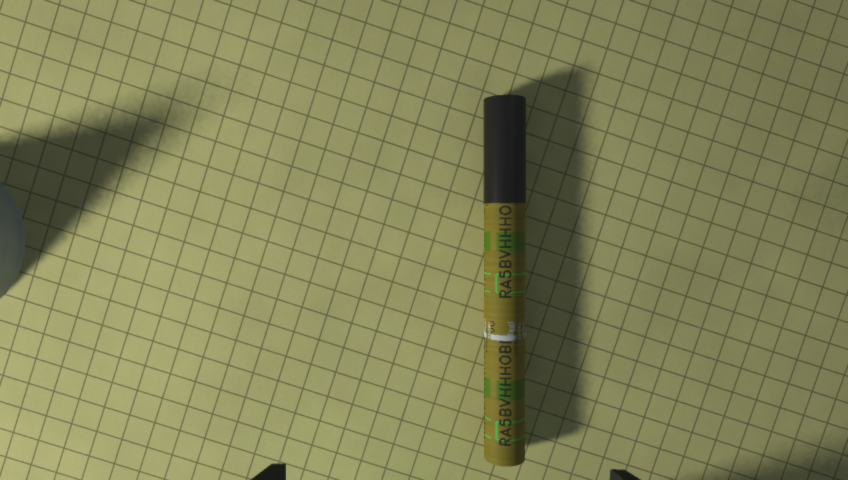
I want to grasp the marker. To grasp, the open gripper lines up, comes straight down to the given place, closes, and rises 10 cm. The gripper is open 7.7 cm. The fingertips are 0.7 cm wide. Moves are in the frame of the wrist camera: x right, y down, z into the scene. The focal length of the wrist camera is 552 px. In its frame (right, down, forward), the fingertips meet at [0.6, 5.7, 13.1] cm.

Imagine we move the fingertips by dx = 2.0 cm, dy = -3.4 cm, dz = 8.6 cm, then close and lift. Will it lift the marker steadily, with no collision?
Yes.

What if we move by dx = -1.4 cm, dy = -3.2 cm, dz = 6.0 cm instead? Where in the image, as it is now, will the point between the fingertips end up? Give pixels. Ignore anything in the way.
[400, 311]

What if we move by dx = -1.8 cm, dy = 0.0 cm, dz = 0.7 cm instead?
[375, 466]
